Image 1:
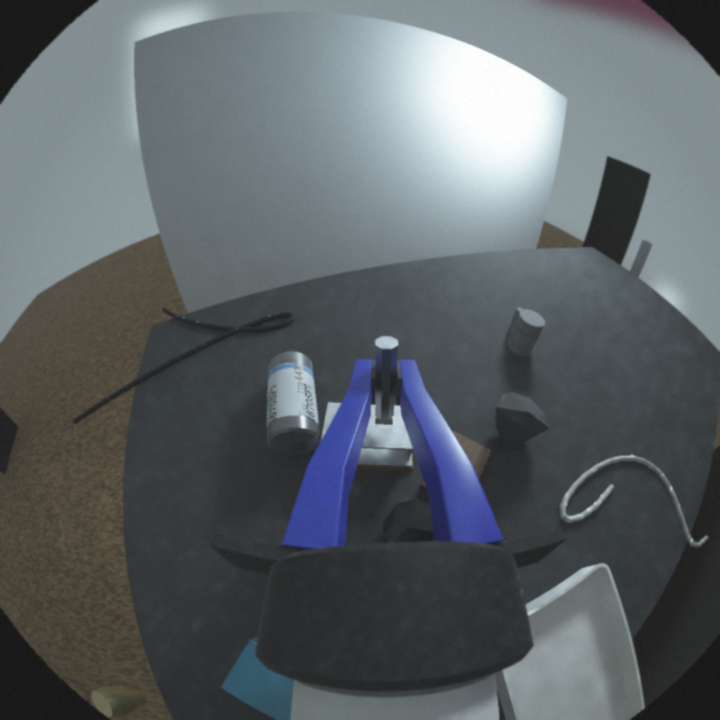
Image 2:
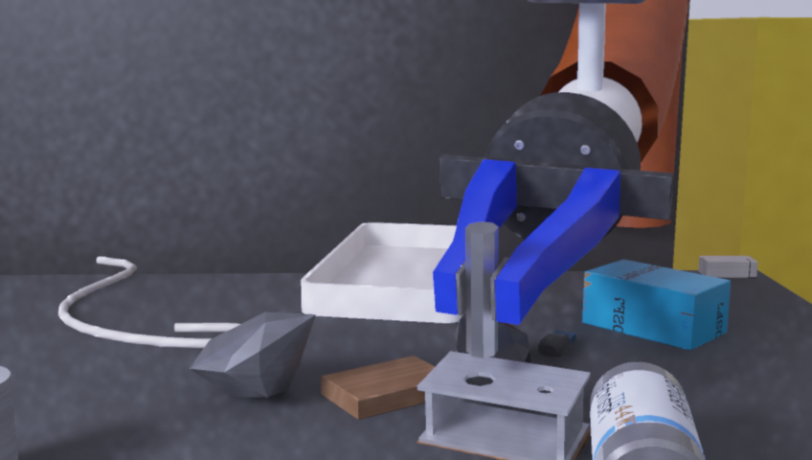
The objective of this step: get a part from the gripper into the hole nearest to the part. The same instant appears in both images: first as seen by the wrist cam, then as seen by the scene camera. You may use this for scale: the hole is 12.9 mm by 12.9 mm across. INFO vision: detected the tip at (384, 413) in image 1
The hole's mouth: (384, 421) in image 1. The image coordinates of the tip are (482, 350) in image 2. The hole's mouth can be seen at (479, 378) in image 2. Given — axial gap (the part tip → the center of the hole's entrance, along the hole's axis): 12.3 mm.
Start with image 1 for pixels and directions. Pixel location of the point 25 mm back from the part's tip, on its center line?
(385, 385)
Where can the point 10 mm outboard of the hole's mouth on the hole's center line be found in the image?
(385, 412)
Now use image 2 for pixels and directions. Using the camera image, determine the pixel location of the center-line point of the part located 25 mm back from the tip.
(482, 297)
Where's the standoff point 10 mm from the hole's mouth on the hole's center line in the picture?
(479, 357)
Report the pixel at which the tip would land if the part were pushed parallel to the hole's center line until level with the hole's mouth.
(482, 376)
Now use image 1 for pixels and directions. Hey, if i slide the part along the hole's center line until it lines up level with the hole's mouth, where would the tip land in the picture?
(383, 423)
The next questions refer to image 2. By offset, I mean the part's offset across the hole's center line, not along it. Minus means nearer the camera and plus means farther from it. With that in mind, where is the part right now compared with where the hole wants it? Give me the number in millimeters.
+2.0 mm
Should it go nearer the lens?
Yes
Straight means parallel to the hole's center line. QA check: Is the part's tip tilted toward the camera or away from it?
The tip is tilted 4.7° away from the camera.
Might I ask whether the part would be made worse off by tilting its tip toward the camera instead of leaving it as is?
No
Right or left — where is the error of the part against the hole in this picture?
Right
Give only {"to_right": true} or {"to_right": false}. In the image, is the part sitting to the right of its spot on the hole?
{"to_right": true}
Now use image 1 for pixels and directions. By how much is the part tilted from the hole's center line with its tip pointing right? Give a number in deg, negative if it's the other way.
2.4
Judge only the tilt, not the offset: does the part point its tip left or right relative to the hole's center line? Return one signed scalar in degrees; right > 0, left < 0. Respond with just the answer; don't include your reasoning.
2.4
